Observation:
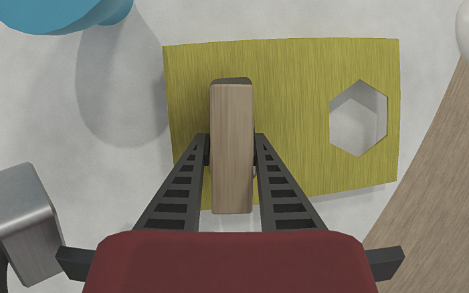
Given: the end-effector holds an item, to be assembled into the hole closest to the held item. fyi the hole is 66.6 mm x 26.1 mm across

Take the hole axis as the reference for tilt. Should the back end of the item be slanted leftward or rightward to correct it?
It should be slanted rightward.
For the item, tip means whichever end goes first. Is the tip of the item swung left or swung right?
It's swung right.
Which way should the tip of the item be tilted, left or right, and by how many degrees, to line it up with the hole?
Left, 3 degrees
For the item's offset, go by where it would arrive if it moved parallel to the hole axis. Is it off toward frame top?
No
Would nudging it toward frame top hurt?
No
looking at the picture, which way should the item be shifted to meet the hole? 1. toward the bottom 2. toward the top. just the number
2
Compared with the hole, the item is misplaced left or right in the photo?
Left
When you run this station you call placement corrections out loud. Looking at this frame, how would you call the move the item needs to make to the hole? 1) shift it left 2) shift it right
2
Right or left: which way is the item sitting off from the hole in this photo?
left
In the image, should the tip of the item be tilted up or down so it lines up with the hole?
up
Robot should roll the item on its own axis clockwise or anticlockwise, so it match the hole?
anticlockwise
